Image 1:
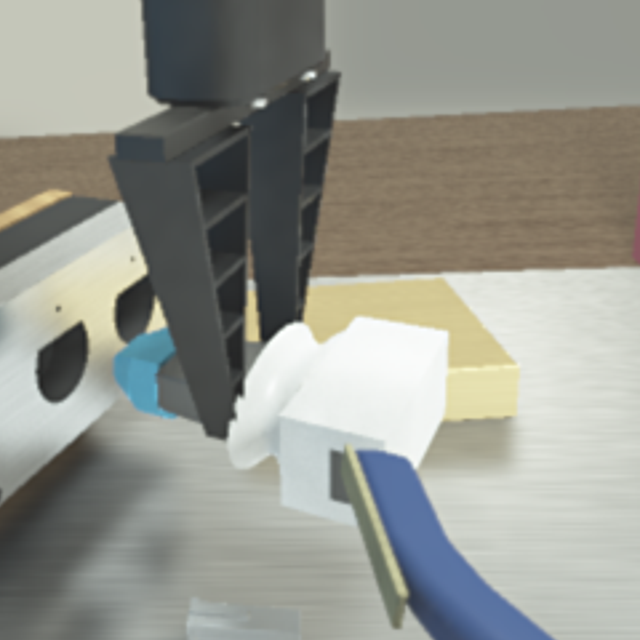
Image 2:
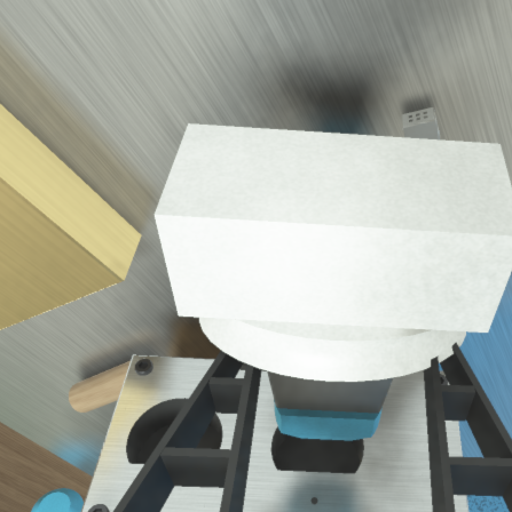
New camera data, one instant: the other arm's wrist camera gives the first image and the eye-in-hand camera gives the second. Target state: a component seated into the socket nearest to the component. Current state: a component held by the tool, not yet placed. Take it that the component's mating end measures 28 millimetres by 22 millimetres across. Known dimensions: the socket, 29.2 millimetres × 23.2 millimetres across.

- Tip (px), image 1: (127, 359)
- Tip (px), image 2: (326, 423)
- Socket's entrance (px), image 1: (63, 358)
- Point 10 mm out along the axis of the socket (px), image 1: (89, 364)
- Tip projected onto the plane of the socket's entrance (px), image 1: (57, 343)
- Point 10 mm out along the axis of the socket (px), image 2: (318, 430)
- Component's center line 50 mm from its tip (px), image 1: (284, 394)

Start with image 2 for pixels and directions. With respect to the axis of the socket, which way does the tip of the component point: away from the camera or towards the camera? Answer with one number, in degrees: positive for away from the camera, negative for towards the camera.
0.0

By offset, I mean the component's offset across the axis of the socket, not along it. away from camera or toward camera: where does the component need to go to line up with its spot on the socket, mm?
away from camera, 6.4 mm

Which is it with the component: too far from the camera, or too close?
Too close to the camera, 6.4 mm.

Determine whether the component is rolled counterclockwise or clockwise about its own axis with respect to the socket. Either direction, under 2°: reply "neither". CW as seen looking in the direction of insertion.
neither
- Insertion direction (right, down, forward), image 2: [-0.06, 0.68, 0.73]
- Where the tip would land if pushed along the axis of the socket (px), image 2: (324, 465)
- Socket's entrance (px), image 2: (317, 445)

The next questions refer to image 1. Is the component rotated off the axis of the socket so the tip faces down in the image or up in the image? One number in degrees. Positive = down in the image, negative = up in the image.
0.0
